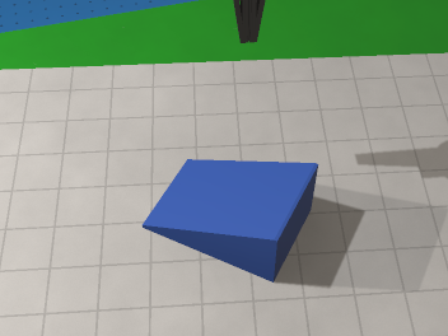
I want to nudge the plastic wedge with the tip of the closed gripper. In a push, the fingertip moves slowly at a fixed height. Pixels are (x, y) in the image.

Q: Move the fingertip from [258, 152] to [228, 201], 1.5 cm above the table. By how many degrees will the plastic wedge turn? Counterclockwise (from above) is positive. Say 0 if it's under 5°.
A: 27
